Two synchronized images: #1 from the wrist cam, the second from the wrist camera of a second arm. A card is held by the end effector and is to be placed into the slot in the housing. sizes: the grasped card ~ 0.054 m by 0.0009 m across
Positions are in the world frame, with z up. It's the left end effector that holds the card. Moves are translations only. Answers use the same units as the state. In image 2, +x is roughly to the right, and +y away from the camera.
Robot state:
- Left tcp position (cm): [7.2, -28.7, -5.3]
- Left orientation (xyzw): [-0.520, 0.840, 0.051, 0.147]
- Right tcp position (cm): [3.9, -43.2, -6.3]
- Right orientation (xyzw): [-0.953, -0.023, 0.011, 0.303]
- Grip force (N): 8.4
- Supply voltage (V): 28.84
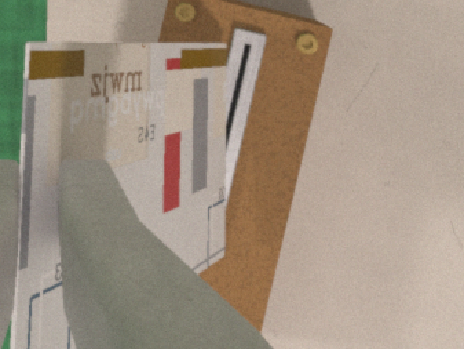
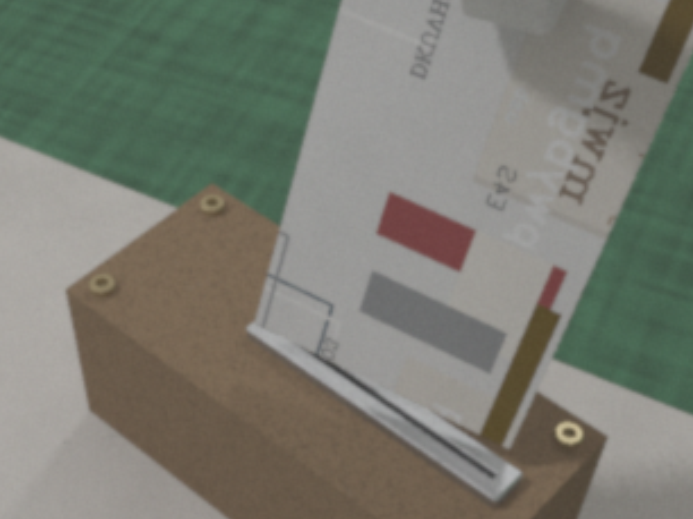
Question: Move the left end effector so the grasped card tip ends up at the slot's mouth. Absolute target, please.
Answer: [7.2, -28.7, -5.6]
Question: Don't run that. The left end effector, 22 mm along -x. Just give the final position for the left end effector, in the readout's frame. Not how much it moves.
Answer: [5.0, -28.7, -5.3]
